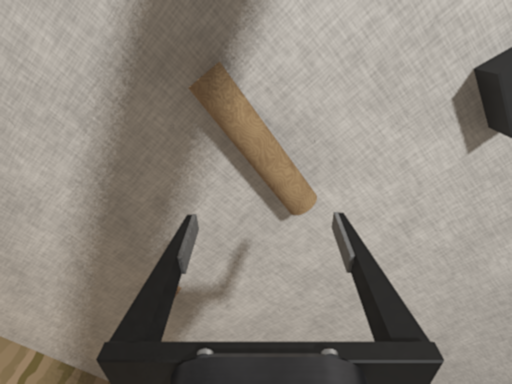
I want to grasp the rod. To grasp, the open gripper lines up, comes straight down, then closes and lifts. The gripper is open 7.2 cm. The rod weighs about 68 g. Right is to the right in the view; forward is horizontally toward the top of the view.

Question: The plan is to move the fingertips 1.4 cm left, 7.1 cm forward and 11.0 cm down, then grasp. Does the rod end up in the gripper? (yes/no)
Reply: no
